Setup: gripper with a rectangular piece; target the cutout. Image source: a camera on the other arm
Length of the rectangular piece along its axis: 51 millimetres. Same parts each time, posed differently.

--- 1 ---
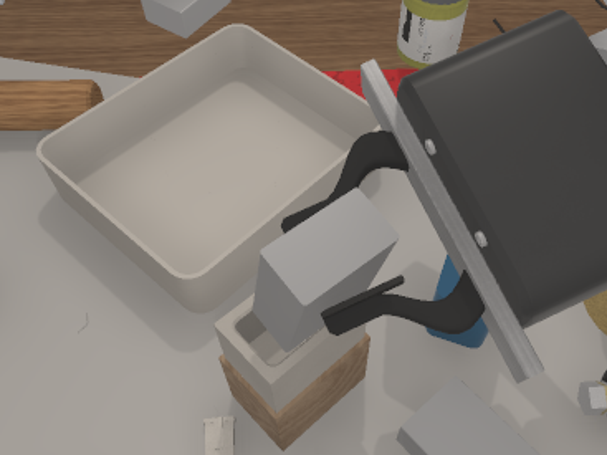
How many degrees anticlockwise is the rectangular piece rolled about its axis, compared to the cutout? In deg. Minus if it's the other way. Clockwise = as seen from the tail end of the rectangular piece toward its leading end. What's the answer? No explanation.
-3

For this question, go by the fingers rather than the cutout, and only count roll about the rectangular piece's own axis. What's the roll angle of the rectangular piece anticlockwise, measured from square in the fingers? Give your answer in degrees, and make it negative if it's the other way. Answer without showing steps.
15

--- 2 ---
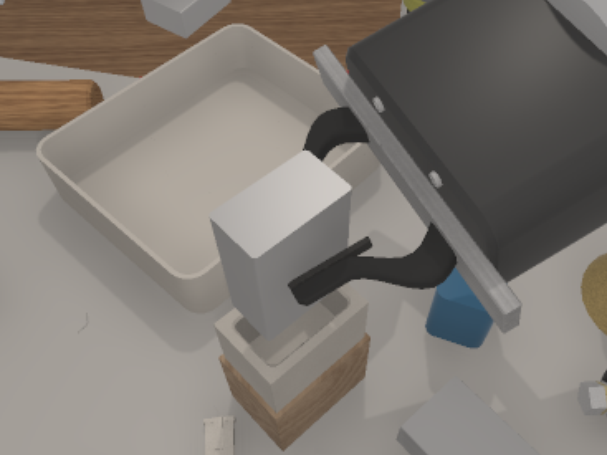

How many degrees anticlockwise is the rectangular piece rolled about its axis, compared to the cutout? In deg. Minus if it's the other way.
0

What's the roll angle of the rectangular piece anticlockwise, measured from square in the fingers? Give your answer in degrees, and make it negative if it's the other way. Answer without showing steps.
16

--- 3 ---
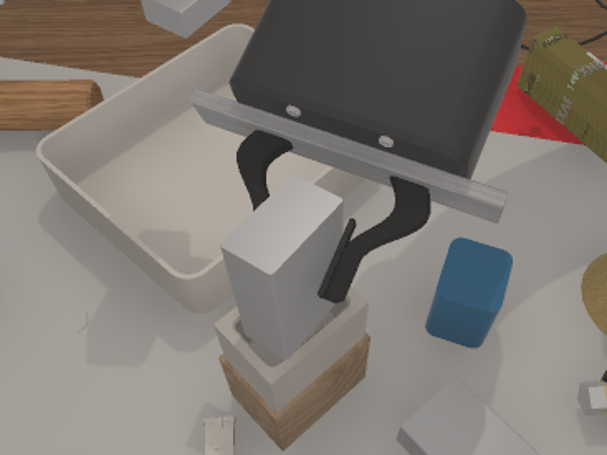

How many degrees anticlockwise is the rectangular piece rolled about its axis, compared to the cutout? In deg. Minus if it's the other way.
11

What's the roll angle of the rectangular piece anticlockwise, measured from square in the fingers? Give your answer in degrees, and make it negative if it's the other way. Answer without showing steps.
-11

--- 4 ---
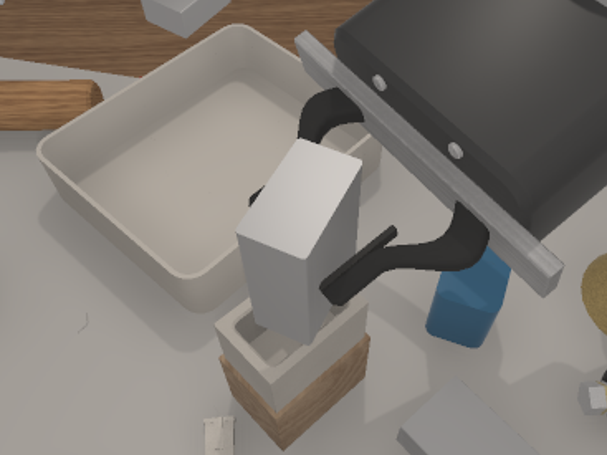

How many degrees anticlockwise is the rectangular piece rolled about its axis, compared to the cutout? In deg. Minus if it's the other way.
22

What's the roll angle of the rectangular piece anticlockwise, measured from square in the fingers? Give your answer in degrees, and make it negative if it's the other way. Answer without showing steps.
28

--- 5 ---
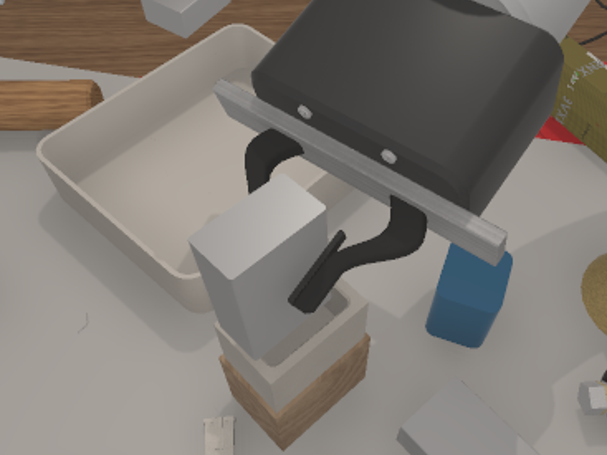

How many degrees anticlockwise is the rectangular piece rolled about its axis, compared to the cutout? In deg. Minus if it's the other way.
1

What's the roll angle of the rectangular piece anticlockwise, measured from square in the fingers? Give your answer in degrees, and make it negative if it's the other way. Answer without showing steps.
-8

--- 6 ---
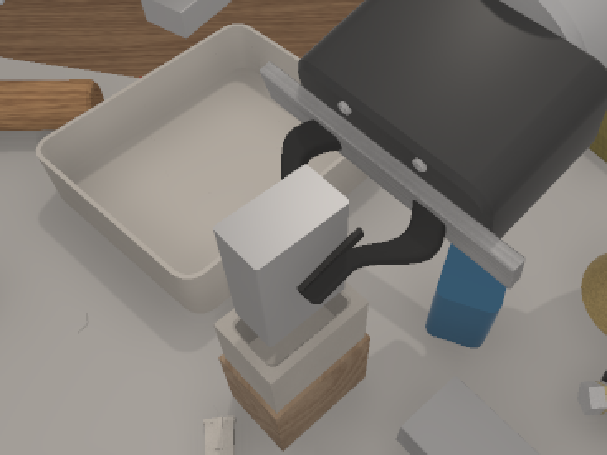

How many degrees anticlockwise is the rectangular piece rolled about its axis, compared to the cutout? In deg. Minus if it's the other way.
0

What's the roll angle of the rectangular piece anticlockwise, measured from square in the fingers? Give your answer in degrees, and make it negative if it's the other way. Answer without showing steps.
0

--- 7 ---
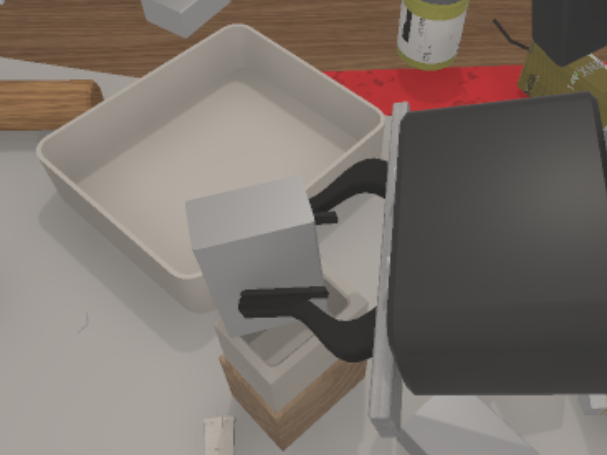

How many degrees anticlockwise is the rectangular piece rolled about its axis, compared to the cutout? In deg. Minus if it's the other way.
-29

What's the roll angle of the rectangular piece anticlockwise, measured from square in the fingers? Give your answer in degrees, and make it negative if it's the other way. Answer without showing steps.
21

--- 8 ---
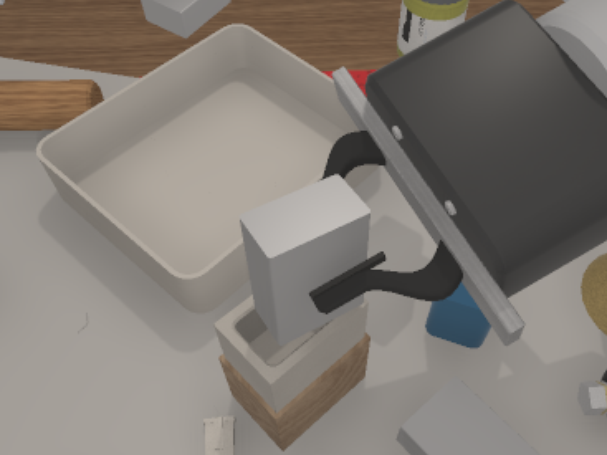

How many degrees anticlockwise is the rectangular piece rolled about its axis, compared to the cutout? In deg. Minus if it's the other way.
-11

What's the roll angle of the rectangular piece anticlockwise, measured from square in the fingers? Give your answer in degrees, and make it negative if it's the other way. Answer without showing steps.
4
